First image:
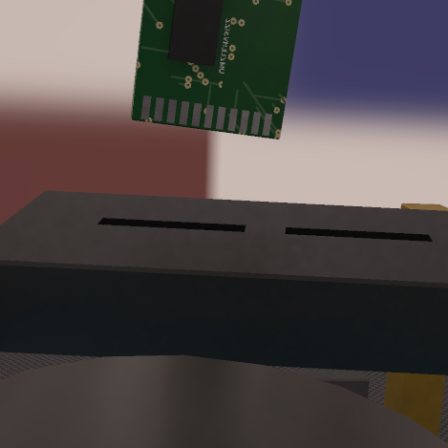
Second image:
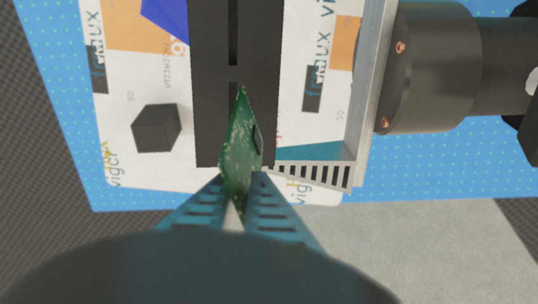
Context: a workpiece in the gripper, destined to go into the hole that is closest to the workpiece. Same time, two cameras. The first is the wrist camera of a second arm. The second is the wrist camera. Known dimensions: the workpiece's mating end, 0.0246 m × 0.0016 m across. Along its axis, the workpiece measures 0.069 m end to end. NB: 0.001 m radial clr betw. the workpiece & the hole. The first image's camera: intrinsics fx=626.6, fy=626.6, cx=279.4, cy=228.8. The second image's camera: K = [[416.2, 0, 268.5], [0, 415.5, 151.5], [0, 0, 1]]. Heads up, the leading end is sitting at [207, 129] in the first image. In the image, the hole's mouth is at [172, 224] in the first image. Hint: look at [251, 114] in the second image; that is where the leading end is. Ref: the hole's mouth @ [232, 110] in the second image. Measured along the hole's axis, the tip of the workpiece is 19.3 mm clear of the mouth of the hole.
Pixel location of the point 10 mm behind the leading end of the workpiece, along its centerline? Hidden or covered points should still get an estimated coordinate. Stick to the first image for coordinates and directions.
[216, 67]

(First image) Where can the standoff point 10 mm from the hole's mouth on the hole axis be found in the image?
[171, 171]

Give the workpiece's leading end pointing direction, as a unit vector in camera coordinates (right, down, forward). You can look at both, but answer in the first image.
[-0.16, 0.96, 0.22]

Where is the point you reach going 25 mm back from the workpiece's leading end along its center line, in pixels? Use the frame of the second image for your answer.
[248, 139]

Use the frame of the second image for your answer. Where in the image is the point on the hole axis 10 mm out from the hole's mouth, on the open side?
[233, 120]

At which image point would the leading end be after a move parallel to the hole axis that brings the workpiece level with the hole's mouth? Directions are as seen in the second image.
[248, 95]

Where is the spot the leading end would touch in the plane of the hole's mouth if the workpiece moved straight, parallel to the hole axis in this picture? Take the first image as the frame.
[206, 240]

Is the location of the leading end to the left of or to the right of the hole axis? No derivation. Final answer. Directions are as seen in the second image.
Right

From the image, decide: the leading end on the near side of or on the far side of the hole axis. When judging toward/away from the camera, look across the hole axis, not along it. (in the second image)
Near side

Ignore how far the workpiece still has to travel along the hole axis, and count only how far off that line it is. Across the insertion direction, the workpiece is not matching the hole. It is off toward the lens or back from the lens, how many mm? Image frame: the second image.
Toward the lens, 6 mm.

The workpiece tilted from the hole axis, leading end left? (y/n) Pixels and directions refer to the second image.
No

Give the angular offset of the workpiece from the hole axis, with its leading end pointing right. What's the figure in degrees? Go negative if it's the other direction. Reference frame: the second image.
6

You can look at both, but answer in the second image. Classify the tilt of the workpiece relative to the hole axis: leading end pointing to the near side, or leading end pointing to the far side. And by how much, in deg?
7° to the far side

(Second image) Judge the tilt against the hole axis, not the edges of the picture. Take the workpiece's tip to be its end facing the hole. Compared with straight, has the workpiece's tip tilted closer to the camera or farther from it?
Farther from the camera.

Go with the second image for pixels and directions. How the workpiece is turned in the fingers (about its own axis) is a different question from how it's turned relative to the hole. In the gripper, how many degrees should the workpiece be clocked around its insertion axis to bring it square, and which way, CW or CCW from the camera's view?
20° CW

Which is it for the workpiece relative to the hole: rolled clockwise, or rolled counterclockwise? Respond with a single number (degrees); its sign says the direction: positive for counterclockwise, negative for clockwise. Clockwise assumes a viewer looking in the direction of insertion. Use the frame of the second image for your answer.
20

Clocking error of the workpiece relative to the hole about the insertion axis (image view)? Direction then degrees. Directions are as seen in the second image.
CCW 20 deg

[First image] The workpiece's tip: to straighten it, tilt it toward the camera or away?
Away, by 6°.

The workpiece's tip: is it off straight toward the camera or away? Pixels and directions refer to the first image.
Toward, by 6°.

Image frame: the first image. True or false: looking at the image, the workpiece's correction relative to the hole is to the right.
False

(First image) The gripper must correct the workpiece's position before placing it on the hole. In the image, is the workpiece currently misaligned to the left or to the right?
To the right
